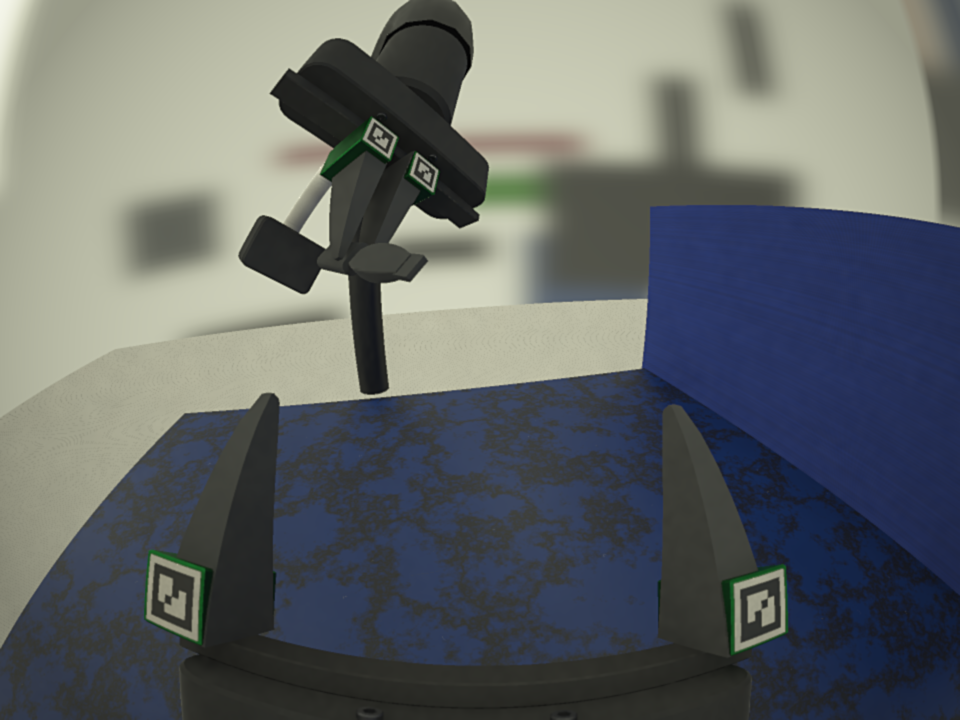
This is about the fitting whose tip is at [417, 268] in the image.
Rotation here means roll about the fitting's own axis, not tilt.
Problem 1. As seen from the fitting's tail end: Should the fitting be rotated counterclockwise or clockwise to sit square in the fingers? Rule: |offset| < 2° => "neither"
clockwise
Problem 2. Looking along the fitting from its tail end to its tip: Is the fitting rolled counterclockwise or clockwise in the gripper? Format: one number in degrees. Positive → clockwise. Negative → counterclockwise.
-17
